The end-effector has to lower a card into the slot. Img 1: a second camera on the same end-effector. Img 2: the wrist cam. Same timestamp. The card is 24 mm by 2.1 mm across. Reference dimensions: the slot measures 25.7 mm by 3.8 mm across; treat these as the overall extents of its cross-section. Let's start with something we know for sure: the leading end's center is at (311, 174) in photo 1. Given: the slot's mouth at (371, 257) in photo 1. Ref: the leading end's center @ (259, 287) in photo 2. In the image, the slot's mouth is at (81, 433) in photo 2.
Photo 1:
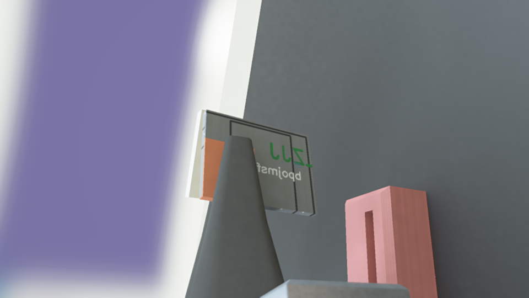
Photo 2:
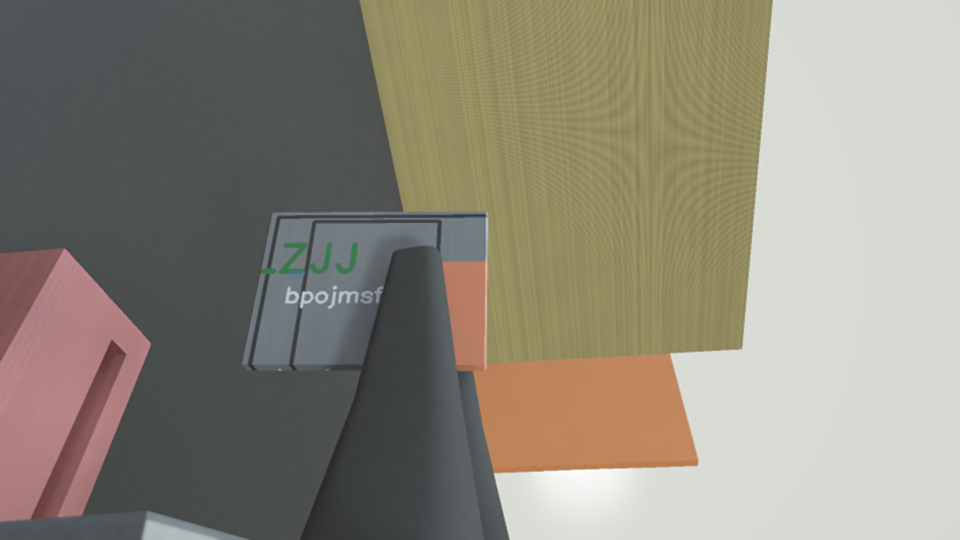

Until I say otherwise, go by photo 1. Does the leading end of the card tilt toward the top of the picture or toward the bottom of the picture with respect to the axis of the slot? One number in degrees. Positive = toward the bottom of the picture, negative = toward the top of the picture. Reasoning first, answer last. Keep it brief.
Leading end at (311, 174)
30 mm back along its center line: (210, 153)
If it were straight, that would be at (206, 157)
The difference has a component of 3.6 px toward the top of the picture
At about 4.0 px/mm, that's 3.6 / 4.0 = 0.9 mm
Its back end leans asin(0.9 / 30) = 2° that way, so its leading end points toward the bottom of the picture
Answer: +2

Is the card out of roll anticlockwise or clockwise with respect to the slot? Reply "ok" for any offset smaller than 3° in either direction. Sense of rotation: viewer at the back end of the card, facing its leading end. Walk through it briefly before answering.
Across its leading end, its midline runs from (307, 137) to (315, 215)
Matched to the slot, that would run from (311, 134) to (311, 217)
So it's rolled about 10° anticlockwise
Answer: Anticlockwise

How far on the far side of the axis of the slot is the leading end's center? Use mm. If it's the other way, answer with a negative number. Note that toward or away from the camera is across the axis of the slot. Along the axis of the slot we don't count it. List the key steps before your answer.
Photo 1: leading end at (311, 174), slot at (371, 257)
Photo 2: leading end at (259, 287), slot at (81, 433)
Let g be the gap along the axis, d the offset away from photo 1's camera, and s the offset downward in photo 1
s ≈ -20.7 mm
In photo 1 it looks 16.2 mm out along the axis: 0.8 g + 0.59 d + 0.07 s = 16.2
In photo 2 it looks 20.4 mm out along the axis: 0.79 g - 0.46 d - 0.4 s = 20.4
Solving: g = 18.3 mm, d = 5.1 mm
Answer: +5.1

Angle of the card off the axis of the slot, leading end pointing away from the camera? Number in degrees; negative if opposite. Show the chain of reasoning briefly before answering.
If it were straight, the card would be seen about 63° from end-on
It's seen about 57° from end-on
Its back end leans 63 - 57 = 6° nearer to the camera, so its leading end points further from the camera
Answer: +6

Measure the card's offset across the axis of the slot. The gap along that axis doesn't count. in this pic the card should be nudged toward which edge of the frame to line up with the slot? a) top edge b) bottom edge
b

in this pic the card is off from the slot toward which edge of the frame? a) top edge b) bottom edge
a
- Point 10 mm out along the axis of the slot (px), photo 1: (339, 255)
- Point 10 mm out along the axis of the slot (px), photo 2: (156, 429)
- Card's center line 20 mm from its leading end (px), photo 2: (401, 286)
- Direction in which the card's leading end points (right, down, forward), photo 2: [-1.00, 0.00, 0.04]
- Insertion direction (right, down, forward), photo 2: [-0.99, 0.07, 0.13]
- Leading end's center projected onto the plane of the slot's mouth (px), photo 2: (139, 296)
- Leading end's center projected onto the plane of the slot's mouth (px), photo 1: (366, 183)
